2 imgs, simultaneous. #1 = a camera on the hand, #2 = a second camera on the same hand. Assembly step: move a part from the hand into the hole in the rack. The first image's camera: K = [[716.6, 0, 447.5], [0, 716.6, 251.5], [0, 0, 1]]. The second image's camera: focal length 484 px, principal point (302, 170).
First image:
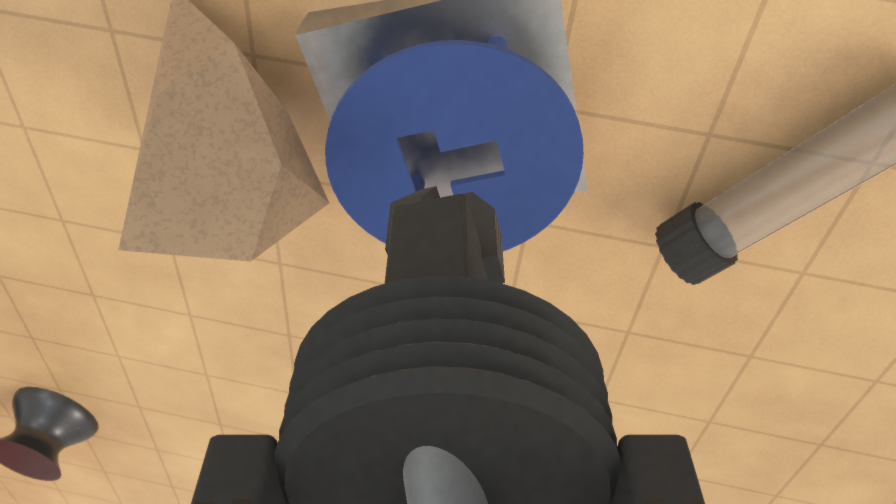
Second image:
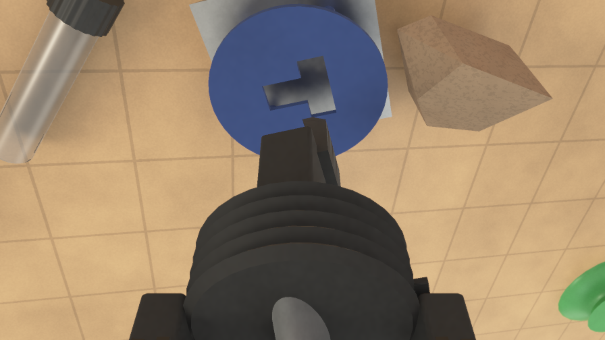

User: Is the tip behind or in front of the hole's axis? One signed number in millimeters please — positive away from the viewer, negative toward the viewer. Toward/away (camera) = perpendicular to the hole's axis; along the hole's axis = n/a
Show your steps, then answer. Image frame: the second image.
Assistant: The second image: tip at (300, 133), hole at (297, 92)
The first image: tip at (451, 203), hole at (454, 167)
Let g be the gap along the axis, d the offset away from the second image's camera, and s the offset to the right in the second image
s ≈ 1.1 mm
In the second image it looks 12.7 mm out along the axis: 0.51 g + 0.86 d - 0.01 s = 12.7
In the first image it looks 7.5 mm out along the axis: 0.57 g - 0.82 d - 0.03 s = 7.5
Solving: g = 18.6 mm, d = 3.7 mm
So: 3.7
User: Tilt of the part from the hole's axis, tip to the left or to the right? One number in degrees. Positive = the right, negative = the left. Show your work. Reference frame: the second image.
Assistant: Tip at (300, 133)
50 mm back along its center line: (301, 260)
If it were straight, that would be at (298, 258)
The difference has a component of 2.9 px to the right
At about 4.27 px/mm, that's 2.9 / 4.27 = 0.7 mm
Its tail end leans asin(0.7 / 50) = 1° that way, so its tip points to the left
So: -1
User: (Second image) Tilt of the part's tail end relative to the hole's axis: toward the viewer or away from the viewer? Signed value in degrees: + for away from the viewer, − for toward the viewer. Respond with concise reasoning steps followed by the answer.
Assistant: If it were straight, the part would be seen about 36° from end-on
It's seen about 37° from end-on
Its tail end leans 37 - 36 = 1° away from the viewer, so its tip points toward the viewer
So: 1
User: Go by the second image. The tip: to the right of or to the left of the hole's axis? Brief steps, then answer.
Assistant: Tip at (300, 133), hole at (297, 92)
Gap along the axis ≈ 18.5 mm
Pushed straight in, it lands at (300, 101)
Its miss has a component of 3.1 px to the right
Scale that way ≈ 2.95 px/mm
Offset = 3.1 / 2.95 = 1.1 mm
So: right
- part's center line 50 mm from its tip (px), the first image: (449, 391)
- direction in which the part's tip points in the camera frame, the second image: [-0.01, -0.65, 0.76]
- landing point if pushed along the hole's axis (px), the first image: (450, 154)
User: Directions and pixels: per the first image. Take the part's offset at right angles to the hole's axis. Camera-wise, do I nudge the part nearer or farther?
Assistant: farther
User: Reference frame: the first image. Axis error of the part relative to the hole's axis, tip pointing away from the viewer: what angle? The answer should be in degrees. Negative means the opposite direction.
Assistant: 1
